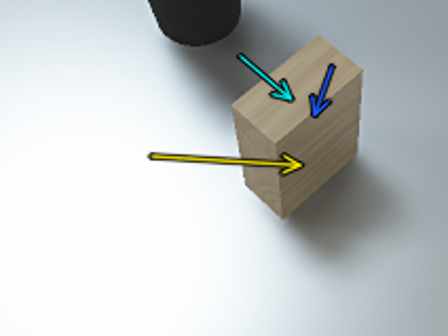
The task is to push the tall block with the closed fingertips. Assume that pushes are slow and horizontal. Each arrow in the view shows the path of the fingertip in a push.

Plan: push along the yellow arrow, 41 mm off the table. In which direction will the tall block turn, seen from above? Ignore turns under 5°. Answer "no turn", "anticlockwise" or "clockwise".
anticlockwise
